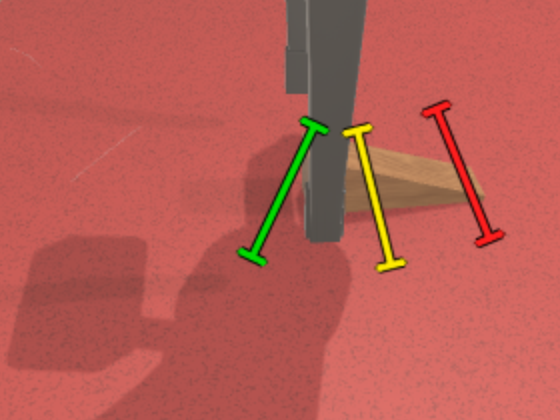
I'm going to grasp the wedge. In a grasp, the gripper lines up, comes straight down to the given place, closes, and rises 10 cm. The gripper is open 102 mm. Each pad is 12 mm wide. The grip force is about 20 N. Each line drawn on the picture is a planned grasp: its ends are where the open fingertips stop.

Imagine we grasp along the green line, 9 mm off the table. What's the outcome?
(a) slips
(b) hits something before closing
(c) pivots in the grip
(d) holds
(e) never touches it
a
